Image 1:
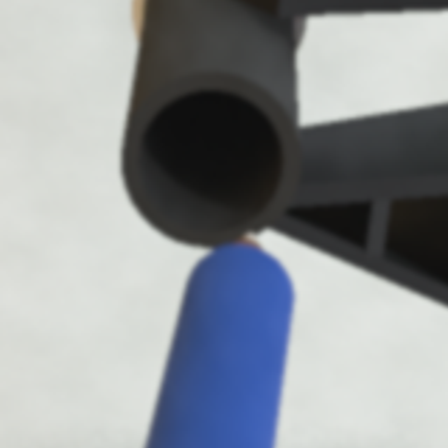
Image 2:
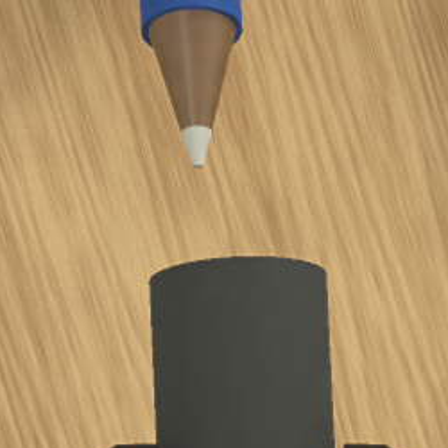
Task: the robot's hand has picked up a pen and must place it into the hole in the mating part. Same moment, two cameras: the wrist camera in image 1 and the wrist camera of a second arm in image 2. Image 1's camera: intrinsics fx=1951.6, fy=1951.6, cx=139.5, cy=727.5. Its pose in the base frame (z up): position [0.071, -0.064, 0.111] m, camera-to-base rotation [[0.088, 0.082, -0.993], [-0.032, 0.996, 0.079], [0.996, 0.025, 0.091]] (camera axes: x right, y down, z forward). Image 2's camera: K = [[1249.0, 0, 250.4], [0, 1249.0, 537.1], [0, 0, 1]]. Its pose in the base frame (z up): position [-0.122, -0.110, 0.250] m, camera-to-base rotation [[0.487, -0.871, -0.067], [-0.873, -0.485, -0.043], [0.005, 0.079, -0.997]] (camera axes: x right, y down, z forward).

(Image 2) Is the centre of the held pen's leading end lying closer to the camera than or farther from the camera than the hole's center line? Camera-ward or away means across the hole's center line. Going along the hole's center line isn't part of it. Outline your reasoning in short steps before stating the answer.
Image 2: leading end at [198, 166], hole at [237, 278]
Image 1: leading end at [250, 239], hole at [210, 162]
Let g be the gap along the axis, d the offset away from image 2's camera, and s the offset to the right in image 2
s ≈ -3.2 mm
In image 2 it looks 10.1 mm out along the axis: 0.97 g - 0.23 d = 10.1
In image 1 it looks 3.9 mm across the axis (right is positive): -1.0 d + 0.02 s = 3.9
Solving: g = 9.5 mm, d = -4.0 mm
Answer: closer
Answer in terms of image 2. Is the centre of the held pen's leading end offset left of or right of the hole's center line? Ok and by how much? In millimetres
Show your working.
Leading end at [198, 166], hole at [237, 278]
Gap along the axis ≈ 9.4 mm
Pushed straight in, it lands at [202, 269]
Its miss has a component of 34.8 px left
Scale that way ≈ 10.9 px/mm
Offset = 34.8 / 10.9 = 3.2 mm
Answer: left, 3.2 mm
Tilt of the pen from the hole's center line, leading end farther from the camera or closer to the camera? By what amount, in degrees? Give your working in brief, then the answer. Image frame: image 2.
Leading end at [198, 166]
10 mm back along its center line: [193, 60]
If it were straight, that would be at [193, 57]
The difference has a component of 3.1 px farther from the camera
At about 4.57 px/mm, that's 3.1 / 4.57 = 0.7 mm
Its tail end leans asin(0.7 / 10) = 4° that way, so its leading end points closer to the camera
Answer: closer, 4 degrees
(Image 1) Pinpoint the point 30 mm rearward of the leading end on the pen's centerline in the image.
[221, 389]
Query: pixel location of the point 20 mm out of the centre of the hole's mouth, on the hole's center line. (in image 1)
[205, 247]
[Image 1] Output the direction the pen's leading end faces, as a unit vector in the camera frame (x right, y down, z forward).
[0.12, -0.58, 0.80]
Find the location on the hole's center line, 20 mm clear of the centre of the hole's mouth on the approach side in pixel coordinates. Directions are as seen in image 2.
[228, 67]
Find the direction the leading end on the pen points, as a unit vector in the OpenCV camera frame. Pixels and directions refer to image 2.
[0.05, 0.99, -0.10]
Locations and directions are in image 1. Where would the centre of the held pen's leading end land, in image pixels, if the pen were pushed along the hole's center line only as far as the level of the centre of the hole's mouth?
[251, 199]
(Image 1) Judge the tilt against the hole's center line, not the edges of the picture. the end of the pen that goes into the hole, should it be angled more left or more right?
left
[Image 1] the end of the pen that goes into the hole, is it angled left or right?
right
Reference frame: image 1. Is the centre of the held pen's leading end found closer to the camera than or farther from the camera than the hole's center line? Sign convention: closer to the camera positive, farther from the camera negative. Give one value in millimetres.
-3.4
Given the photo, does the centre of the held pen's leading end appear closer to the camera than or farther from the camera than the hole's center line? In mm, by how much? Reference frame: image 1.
farther, 3.4 mm
